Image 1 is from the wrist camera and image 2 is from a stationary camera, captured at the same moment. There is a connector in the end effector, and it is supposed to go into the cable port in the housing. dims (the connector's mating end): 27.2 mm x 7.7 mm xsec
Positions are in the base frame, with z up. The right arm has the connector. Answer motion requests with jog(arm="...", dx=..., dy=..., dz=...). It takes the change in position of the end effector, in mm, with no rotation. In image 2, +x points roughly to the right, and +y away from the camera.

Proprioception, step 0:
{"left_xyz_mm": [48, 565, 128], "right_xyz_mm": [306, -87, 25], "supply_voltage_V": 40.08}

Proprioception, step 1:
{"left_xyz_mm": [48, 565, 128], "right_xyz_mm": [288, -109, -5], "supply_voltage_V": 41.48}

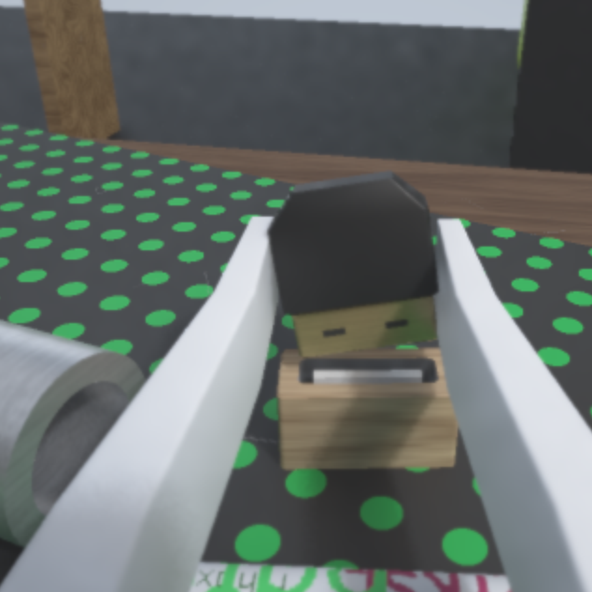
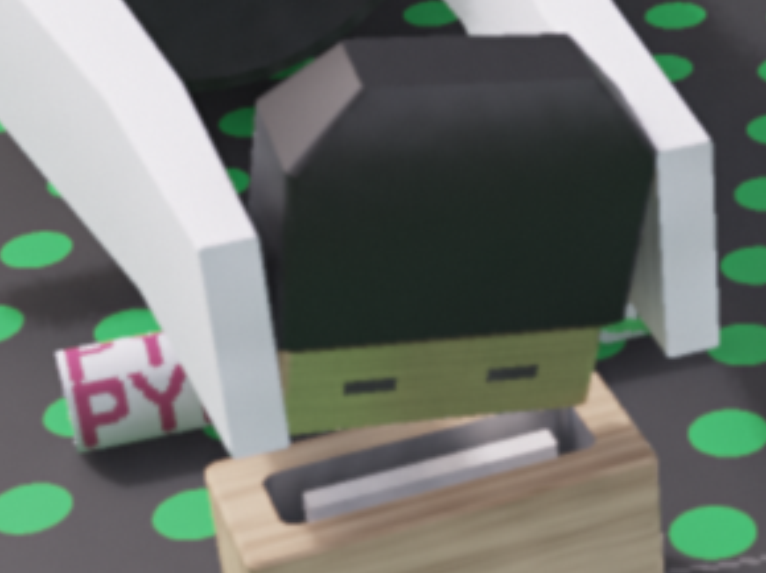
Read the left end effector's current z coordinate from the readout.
128 mm

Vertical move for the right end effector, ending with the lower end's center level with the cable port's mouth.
jog(arm="right", dx=0, dy=0, dz=-7)
